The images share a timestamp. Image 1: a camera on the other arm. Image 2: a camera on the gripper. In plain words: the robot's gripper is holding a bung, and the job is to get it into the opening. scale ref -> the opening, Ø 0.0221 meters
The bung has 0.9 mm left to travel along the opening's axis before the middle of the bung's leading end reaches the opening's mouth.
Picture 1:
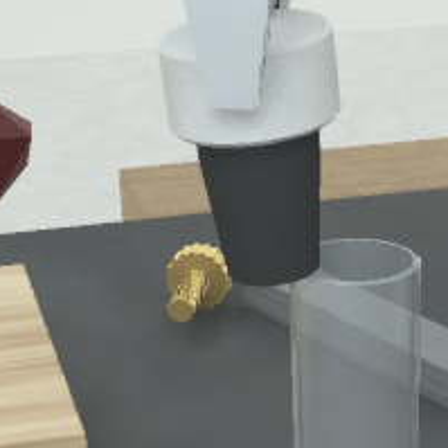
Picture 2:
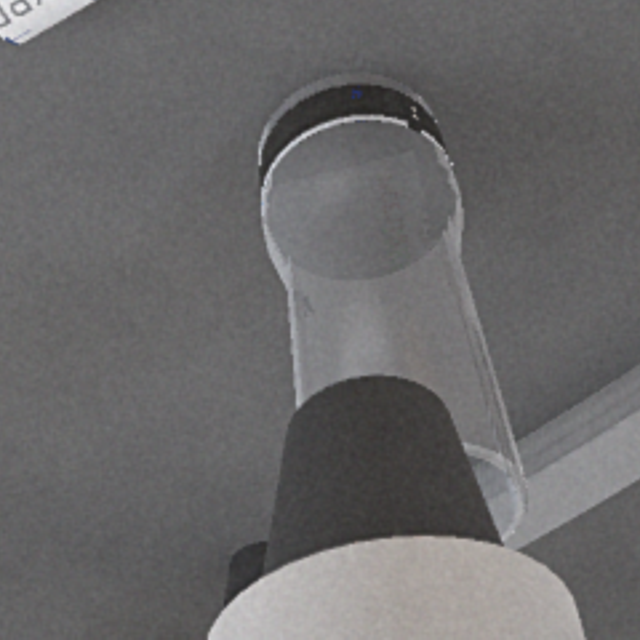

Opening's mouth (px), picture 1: [354, 260]
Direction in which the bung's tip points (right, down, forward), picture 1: [0.10, 0.88, 0.46]
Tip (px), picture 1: [273, 268]
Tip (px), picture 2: [369, 438]
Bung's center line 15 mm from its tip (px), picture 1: [264, 190]
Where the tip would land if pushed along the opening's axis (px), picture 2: [368, 432]
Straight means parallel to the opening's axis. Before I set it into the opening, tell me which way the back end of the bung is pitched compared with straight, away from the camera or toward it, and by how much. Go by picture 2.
Toward the camera by 5°
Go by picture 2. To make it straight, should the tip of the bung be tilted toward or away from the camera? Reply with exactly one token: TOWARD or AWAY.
TOWARD
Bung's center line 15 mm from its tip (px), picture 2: [380, 541]
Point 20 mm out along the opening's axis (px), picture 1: [354, 156]
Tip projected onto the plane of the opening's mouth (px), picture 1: [273, 272]
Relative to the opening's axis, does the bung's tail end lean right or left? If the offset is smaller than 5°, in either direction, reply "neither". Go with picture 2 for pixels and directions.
neither
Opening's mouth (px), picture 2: [418, 518]
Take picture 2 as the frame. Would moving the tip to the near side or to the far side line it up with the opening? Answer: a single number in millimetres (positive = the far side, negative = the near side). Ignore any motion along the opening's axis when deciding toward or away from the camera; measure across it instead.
15.7
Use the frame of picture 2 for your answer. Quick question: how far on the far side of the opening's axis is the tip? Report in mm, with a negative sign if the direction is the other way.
-15.7
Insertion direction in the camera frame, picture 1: [0.02, 0.90, 0.43]
